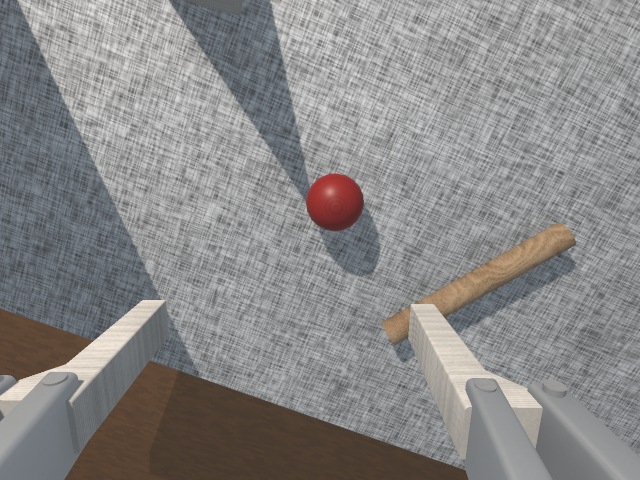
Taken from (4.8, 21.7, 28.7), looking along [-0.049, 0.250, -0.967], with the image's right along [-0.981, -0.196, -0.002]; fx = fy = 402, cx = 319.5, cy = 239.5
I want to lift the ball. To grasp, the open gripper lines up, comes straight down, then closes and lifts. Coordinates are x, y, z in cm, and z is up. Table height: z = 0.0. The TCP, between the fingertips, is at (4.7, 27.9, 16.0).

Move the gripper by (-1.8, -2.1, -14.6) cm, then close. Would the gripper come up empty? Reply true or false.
false

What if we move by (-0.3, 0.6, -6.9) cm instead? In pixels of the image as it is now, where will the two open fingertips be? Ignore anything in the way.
(222, 270) and (384, 272)

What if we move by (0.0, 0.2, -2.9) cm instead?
(192, 291) and (393, 294)
